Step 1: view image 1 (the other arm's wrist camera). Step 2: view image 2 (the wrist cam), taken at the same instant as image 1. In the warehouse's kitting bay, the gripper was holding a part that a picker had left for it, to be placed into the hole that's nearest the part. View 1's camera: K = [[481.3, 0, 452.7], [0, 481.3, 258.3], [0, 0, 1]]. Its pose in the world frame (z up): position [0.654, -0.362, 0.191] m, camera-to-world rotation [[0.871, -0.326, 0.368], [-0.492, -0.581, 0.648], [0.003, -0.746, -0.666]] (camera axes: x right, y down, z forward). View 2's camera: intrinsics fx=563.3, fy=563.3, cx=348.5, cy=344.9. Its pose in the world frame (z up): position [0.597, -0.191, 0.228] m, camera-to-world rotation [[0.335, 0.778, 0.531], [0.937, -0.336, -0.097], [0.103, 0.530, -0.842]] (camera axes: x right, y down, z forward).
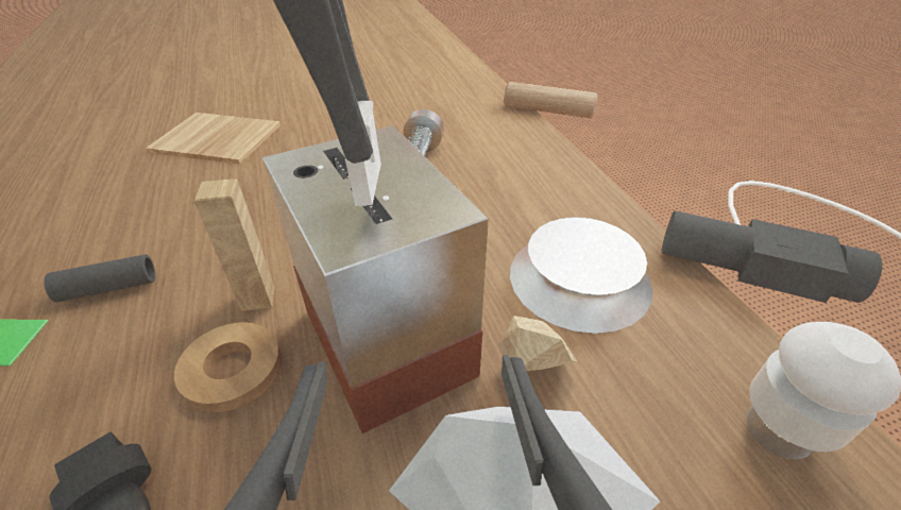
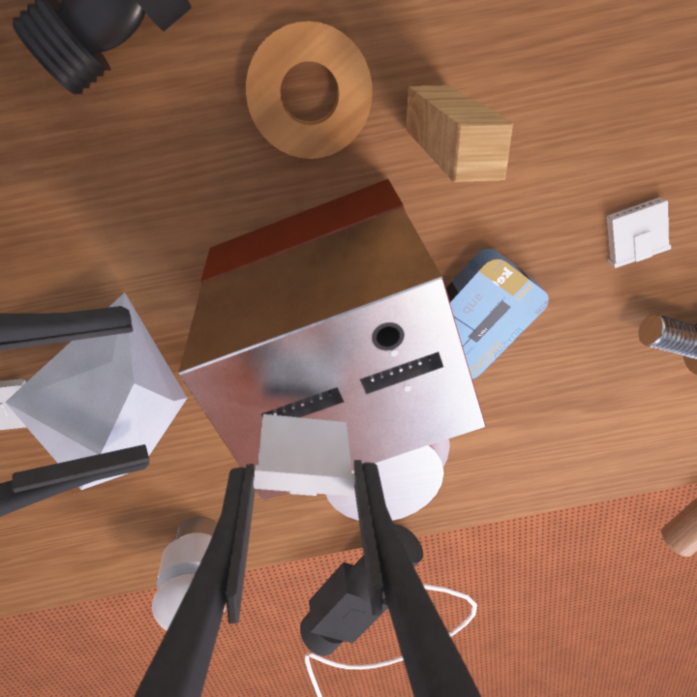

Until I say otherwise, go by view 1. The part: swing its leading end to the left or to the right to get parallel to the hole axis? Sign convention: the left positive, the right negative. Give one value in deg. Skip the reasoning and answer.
2
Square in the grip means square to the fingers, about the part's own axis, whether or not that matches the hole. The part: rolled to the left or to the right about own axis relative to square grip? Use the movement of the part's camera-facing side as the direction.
left
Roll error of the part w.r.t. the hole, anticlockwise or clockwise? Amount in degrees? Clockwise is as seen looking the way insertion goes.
clockwise, 30 degrees
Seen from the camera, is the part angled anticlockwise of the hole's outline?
No
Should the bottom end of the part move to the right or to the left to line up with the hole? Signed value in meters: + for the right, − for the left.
-0.0003
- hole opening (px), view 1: [370, 203]
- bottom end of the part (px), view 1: [368, 184]
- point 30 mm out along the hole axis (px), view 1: [359, 123]
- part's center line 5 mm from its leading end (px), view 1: [366, 172]
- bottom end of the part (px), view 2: [303, 425]
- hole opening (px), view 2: [302, 408]
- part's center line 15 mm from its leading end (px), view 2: [304, 460]
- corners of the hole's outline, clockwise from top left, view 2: [260, 413], [337, 386], [344, 402], [269, 428]
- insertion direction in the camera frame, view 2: [-0.10, -0.53, 0.84]
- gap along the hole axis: 0.0077 m
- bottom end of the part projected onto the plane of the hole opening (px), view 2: [303, 408]
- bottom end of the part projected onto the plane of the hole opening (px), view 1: [371, 203]
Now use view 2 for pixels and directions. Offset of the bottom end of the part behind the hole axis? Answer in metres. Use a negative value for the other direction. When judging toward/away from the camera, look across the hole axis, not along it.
0.0003
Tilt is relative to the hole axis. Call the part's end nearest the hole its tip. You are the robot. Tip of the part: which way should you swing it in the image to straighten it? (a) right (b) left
b
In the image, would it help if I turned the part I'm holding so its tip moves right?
No
